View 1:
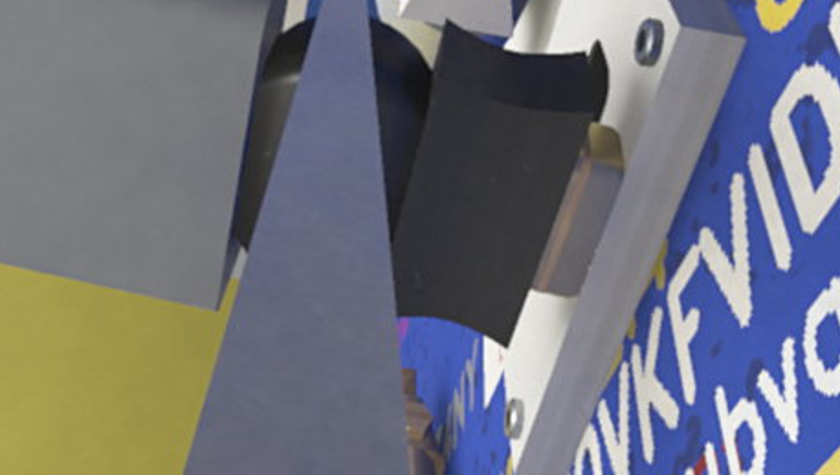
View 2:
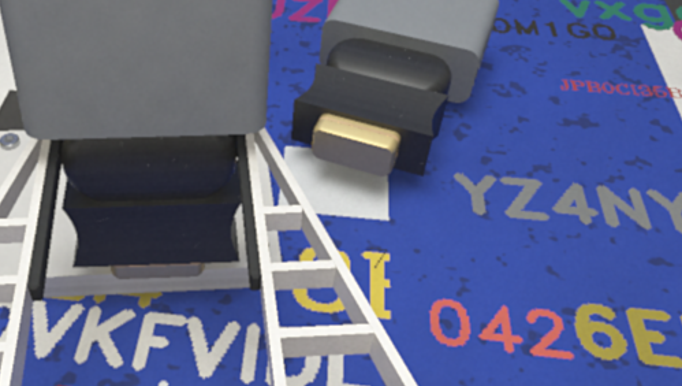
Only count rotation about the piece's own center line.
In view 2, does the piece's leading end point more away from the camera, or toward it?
Away
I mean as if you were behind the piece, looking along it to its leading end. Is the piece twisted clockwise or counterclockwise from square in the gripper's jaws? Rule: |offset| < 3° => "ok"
ok
